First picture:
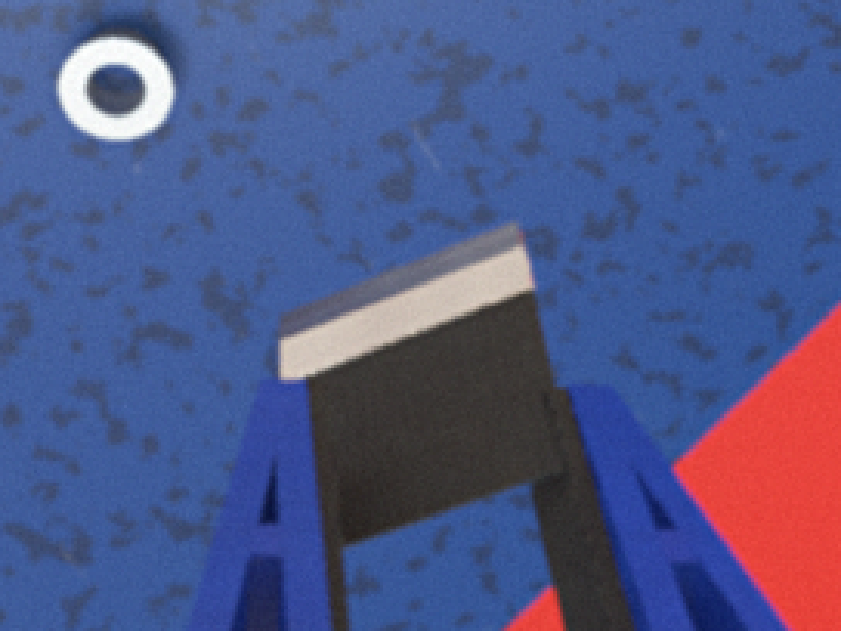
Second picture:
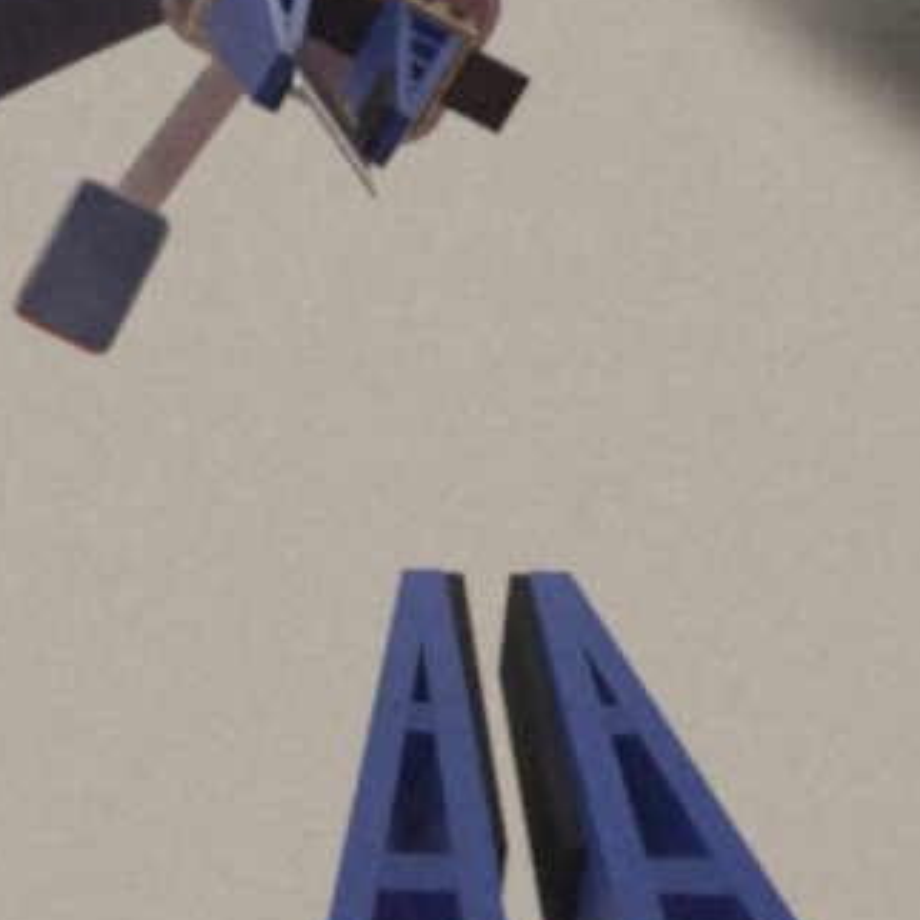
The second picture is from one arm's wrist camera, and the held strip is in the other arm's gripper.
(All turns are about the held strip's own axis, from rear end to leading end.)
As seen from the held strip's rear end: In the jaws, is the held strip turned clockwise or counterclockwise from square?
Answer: Counterclockwise
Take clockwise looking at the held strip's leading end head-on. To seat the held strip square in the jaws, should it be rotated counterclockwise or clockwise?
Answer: Counterclockwise
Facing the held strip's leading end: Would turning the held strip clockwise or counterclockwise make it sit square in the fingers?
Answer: Counterclockwise
